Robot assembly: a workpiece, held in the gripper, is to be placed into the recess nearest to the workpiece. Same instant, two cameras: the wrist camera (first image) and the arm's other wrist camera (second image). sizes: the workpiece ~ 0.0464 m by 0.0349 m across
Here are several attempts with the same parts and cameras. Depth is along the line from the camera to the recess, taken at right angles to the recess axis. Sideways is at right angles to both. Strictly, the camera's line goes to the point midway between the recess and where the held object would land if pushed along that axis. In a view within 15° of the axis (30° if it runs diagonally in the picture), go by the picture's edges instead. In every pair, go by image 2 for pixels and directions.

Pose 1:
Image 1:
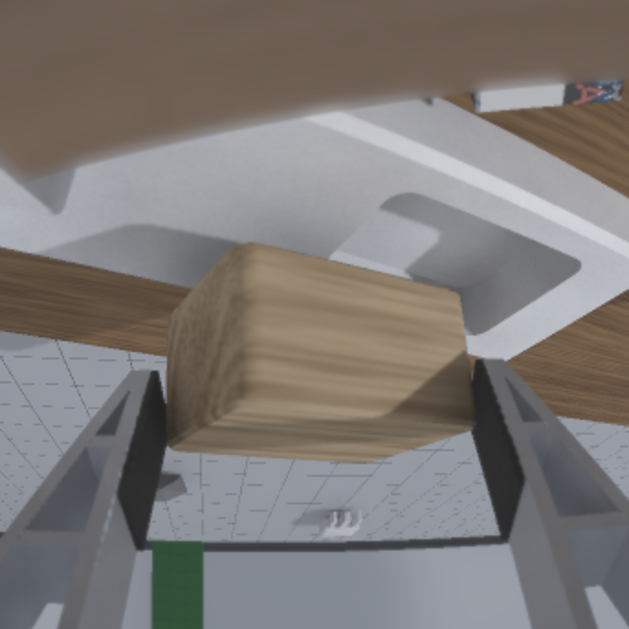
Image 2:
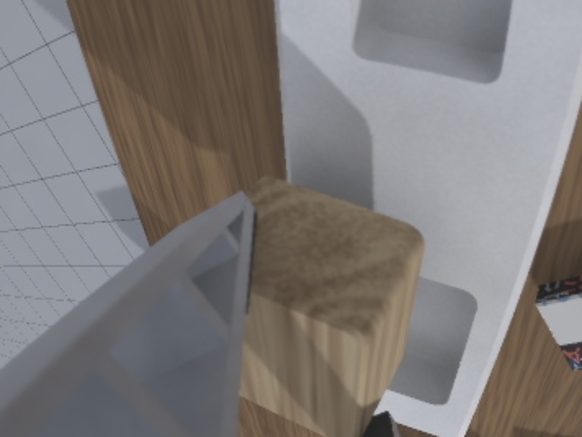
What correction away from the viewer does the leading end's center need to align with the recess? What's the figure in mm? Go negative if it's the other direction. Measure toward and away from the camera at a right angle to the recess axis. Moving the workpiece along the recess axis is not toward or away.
20

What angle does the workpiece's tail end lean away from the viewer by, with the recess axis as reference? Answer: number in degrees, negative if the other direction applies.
5
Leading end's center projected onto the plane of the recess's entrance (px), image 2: [347, 257]

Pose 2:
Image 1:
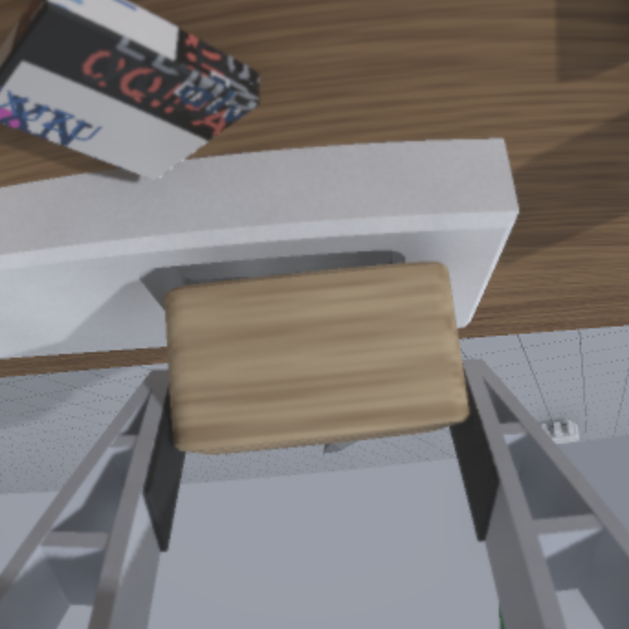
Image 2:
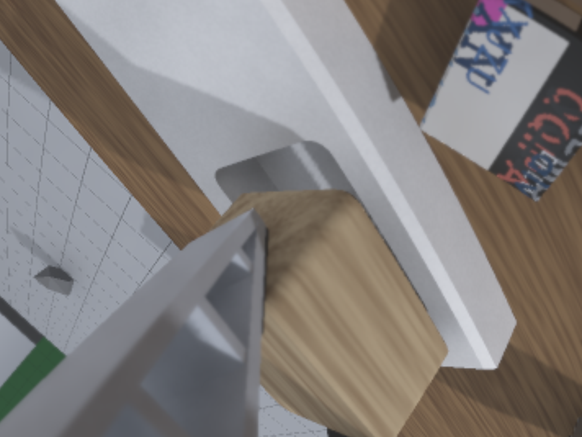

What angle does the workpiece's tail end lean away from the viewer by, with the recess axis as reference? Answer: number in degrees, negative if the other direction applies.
8
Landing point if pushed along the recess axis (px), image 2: [354, 261]

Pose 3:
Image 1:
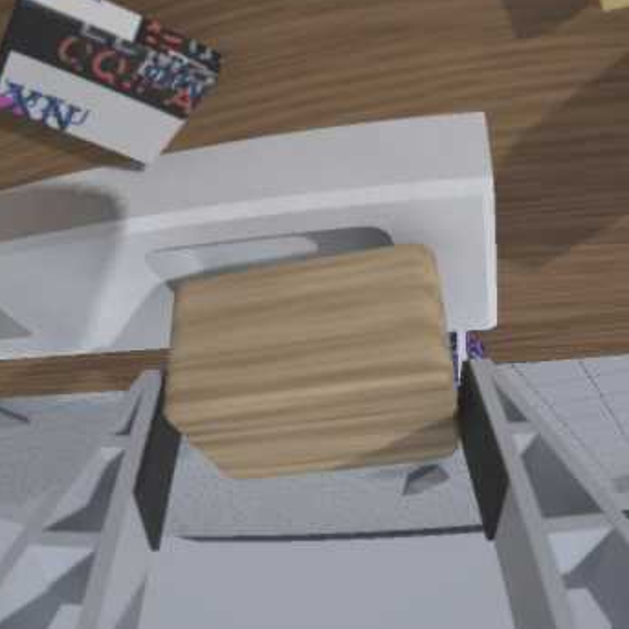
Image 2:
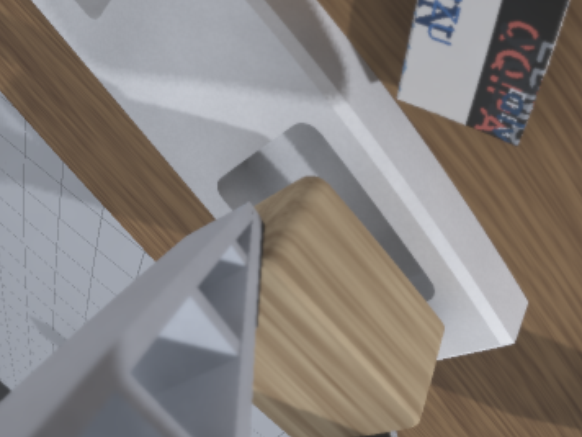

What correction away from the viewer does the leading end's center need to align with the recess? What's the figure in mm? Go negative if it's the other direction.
-3
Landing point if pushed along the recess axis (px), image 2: [341, 262]

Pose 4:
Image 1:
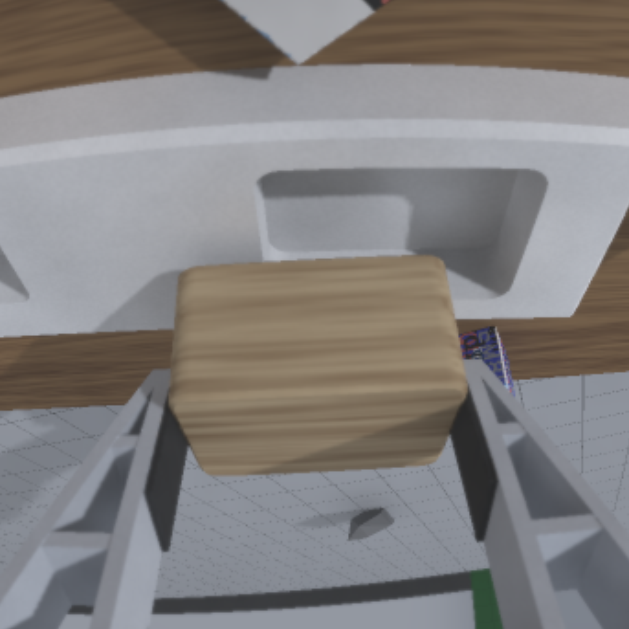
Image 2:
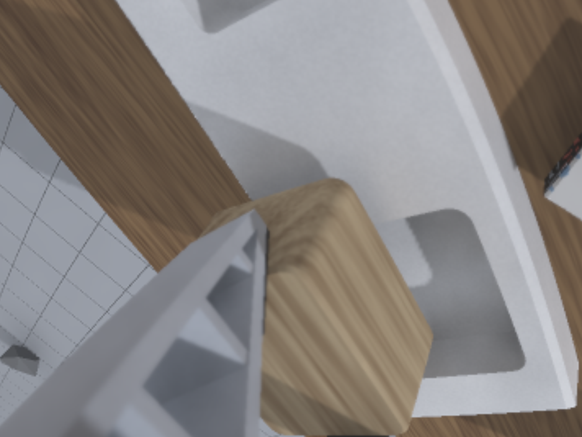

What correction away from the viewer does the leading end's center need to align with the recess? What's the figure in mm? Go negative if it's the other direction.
1

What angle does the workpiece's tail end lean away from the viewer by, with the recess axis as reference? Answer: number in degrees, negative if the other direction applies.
1
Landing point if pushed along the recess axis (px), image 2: [330, 268]
